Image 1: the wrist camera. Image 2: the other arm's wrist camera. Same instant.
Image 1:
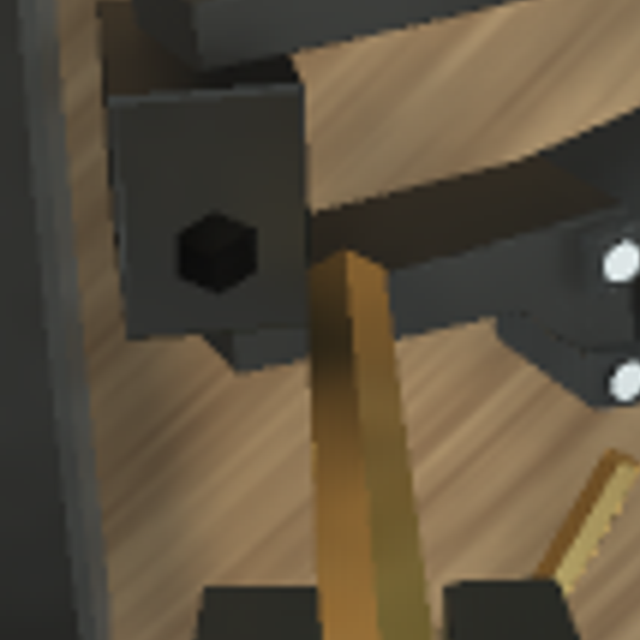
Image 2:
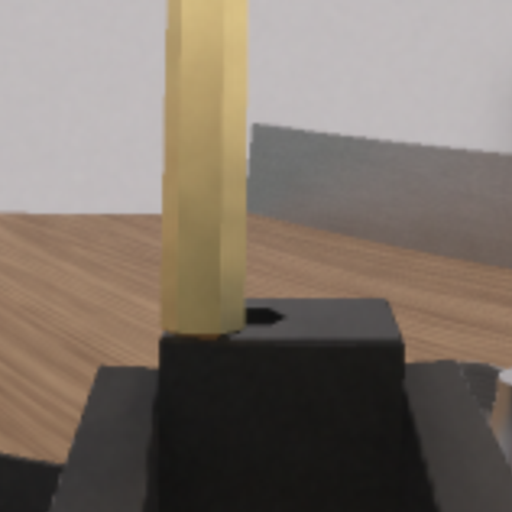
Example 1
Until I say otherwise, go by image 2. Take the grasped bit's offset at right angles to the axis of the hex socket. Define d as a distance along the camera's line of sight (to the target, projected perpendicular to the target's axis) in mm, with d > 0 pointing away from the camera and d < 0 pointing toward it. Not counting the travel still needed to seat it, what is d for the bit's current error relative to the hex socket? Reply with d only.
-12
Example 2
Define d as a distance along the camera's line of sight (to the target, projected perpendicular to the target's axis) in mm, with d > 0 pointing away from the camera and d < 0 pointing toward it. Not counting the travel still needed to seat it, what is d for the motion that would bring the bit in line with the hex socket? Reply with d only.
12
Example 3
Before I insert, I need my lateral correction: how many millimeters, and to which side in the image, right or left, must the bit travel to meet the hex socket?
5 mm, right
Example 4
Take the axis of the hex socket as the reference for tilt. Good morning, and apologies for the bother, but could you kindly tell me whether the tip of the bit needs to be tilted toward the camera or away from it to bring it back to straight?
Away
